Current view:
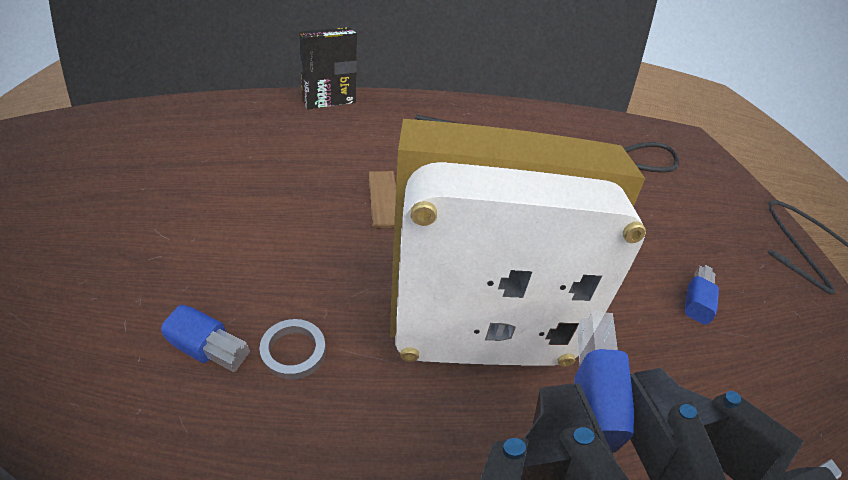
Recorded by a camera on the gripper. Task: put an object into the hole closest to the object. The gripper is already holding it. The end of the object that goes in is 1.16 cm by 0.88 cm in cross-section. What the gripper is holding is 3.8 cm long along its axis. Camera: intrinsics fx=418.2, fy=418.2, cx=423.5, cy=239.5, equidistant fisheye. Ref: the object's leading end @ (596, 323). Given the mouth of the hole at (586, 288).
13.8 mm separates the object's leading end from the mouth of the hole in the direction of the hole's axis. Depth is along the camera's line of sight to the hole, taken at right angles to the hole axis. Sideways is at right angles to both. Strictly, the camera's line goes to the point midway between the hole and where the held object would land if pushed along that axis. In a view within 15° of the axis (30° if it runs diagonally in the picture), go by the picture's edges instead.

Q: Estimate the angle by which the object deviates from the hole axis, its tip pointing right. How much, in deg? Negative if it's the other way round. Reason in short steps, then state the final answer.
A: Tip at (596, 323)
30 mm back along its center line: (603, 414)
If it were straight, that would be at (621, 412)
The difference has a component of 18.1 px left
At about 3.83 px/mm, that's 18.1 / 3.83 = 4.7 mm
Its tail end leans asin(4.7 / 30) = 9° that way, so its tip points right
Answer: 9
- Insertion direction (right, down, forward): [0.02, -0.65, 0.76]
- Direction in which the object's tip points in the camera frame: [0.18, -0.66, 0.73]
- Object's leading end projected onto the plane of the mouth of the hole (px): (585, 290)
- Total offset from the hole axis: 0.9 mm
